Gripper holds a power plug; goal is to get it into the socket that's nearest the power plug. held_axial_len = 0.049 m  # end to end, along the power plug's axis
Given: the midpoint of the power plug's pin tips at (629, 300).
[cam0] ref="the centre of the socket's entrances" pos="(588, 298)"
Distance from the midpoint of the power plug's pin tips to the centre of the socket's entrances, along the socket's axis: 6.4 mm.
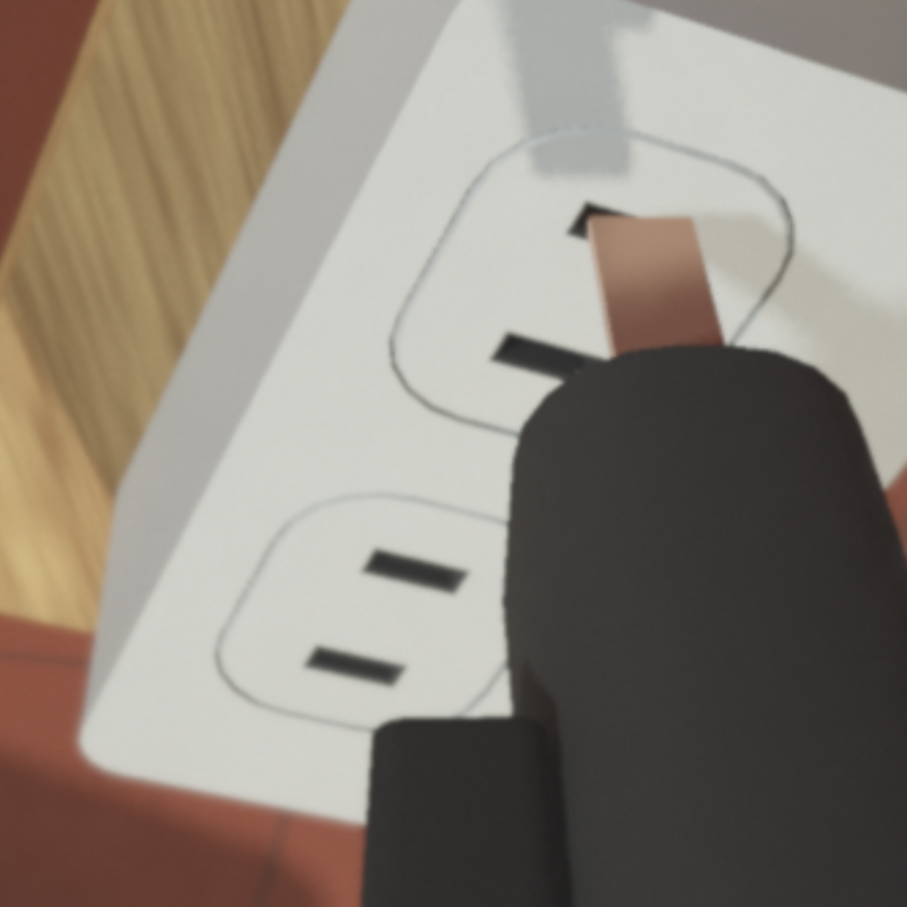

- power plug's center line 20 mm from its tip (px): (682, 561)
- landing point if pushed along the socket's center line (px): (616, 230)
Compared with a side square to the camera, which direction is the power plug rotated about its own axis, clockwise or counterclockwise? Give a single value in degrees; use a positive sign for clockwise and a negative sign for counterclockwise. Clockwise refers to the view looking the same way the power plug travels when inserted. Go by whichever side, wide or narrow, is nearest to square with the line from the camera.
14
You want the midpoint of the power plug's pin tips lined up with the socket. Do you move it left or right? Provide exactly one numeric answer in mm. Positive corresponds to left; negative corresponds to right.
2.7
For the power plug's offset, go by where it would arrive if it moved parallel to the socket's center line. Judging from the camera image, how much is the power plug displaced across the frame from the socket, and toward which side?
2.7 mm toward the right
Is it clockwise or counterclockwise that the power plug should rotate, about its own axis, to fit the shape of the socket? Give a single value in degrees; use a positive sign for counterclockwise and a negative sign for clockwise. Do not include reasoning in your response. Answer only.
-21
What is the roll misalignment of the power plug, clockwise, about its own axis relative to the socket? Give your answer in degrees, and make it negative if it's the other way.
-21
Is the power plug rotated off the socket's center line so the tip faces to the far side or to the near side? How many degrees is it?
far side, 3°
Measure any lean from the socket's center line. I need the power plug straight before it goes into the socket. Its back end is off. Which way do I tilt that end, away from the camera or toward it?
Away from the camera.
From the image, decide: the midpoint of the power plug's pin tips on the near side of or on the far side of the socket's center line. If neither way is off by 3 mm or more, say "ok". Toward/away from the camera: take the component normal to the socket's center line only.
near side
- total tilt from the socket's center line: 3°
